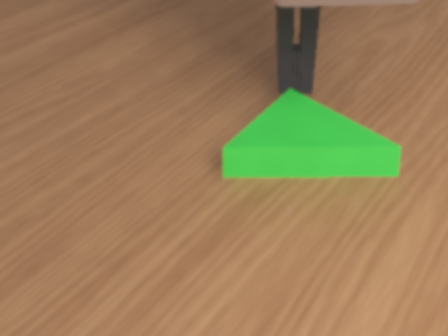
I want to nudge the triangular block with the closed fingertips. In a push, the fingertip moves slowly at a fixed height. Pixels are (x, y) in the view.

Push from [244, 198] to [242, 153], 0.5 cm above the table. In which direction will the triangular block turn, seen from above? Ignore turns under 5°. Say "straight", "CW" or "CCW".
CW
